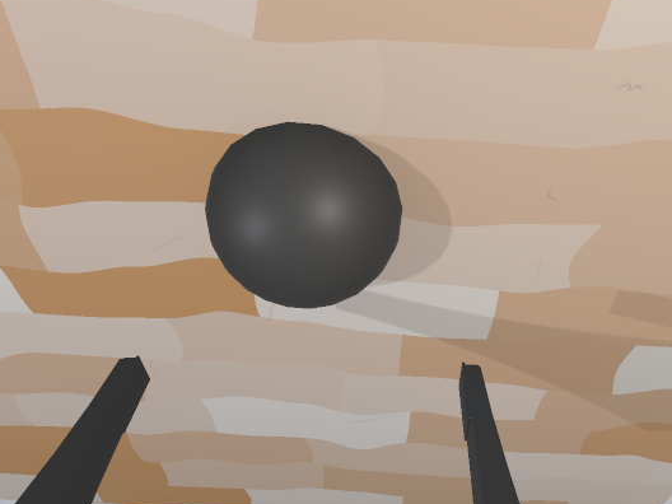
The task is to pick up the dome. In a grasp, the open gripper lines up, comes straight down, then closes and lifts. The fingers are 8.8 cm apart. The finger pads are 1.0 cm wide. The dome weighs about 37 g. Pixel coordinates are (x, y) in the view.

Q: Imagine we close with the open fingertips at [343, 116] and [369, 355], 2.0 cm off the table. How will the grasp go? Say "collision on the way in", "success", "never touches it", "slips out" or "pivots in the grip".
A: slips out
